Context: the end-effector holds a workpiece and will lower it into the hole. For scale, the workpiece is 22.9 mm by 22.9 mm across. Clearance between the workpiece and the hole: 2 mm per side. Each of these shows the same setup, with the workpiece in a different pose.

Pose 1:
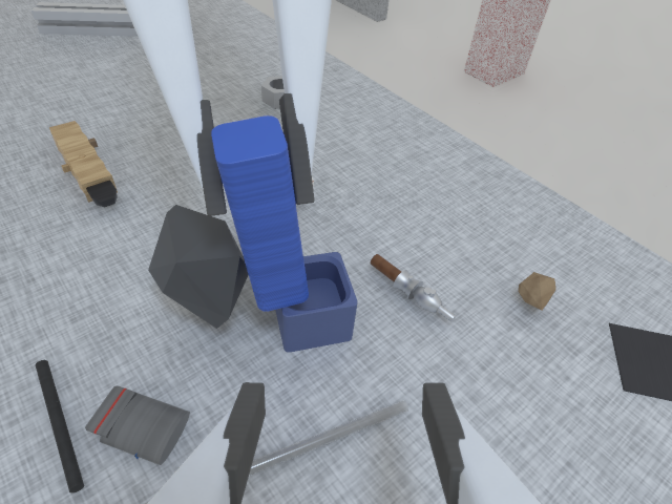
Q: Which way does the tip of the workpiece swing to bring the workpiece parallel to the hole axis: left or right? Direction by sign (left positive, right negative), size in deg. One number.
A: +6

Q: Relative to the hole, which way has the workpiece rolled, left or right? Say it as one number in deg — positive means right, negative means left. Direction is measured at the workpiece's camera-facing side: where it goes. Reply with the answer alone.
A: +1
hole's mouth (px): (313, 281)
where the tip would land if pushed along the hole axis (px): (280, 289)
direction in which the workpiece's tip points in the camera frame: [0.05, 0.67, 0.74]

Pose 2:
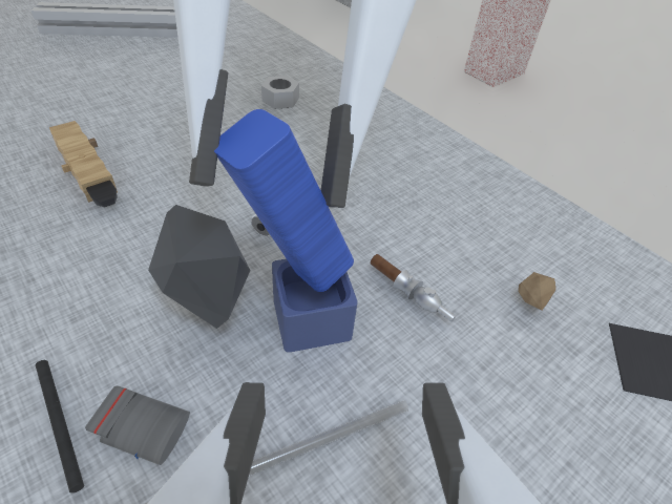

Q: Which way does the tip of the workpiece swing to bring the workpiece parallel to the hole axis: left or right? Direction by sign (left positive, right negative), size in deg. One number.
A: +20

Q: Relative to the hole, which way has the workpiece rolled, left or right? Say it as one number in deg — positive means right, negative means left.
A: +26
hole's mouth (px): (313, 281)
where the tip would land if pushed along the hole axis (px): (323, 272)
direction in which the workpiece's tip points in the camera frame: [0.29, 0.56, 0.77]

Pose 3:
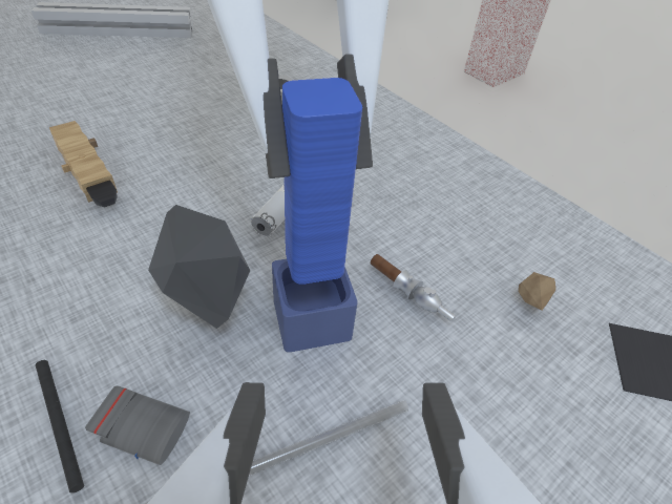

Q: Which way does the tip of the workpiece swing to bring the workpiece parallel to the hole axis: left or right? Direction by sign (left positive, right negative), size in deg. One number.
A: 0

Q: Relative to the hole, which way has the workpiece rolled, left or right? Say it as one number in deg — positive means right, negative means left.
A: 0
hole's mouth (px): (313, 281)
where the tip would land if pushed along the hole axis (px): (313, 281)
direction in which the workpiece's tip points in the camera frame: [-0.06, 0.69, 0.72]
